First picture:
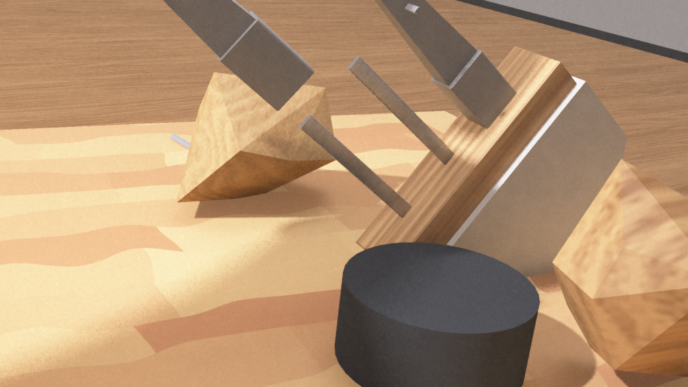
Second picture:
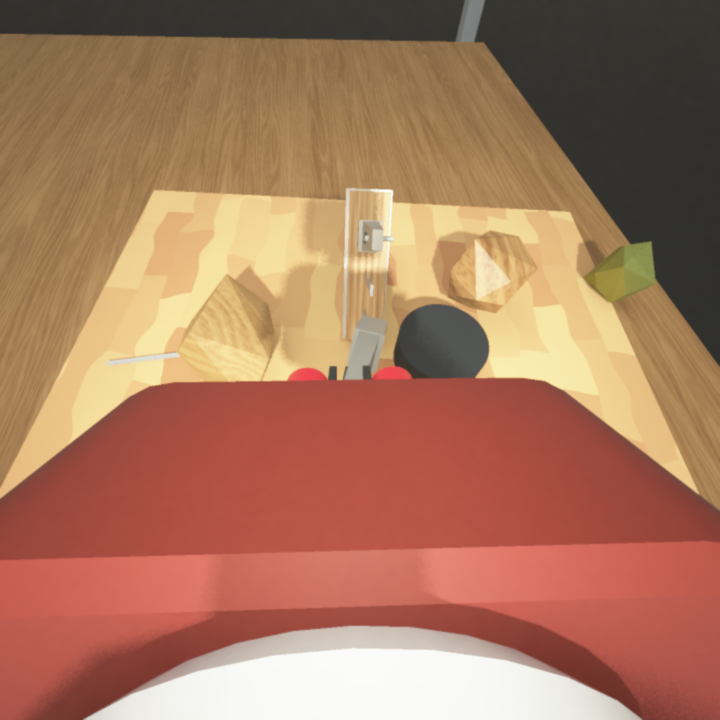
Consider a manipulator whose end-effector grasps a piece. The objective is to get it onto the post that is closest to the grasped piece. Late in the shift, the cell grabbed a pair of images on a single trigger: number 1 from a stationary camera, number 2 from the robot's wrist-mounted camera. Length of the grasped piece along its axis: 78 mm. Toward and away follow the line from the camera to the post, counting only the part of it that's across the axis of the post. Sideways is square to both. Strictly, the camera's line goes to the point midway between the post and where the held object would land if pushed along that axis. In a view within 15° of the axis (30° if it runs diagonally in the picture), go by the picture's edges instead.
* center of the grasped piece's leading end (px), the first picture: (292, 86)
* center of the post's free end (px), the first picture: (305, 121)
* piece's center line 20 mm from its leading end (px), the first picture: (246, 44)
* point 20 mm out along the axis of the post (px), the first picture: (263, 84)
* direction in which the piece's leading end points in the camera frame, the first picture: [0.68, 0.58, 0.46]
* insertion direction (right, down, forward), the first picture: [0.61, 0.52, 0.59]
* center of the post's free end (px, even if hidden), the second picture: (369, 338)
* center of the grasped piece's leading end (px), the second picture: (371, 334)
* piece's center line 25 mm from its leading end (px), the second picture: (365, 351)
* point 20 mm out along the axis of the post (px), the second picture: (371, 351)
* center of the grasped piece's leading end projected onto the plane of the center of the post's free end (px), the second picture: (369, 327)
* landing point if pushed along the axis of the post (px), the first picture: (316, 108)

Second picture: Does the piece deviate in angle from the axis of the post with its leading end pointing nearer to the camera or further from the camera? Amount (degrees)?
further, 3 deg

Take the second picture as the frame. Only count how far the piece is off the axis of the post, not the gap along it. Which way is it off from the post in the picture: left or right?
Right

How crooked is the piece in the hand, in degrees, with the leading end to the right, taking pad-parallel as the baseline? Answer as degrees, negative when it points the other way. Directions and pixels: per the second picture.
+9

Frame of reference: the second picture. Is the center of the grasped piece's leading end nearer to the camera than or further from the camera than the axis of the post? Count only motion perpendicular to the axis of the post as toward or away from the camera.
nearer

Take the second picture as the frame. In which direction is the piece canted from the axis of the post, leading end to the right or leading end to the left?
right

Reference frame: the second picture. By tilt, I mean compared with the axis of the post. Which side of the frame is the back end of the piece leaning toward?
Left

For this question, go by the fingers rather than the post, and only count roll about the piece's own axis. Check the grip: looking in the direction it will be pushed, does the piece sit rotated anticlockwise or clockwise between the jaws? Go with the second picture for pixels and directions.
It sits rotated clockwise between the jaws.

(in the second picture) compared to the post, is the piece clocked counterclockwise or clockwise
clockwise

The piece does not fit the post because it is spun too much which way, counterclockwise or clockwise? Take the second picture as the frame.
clockwise
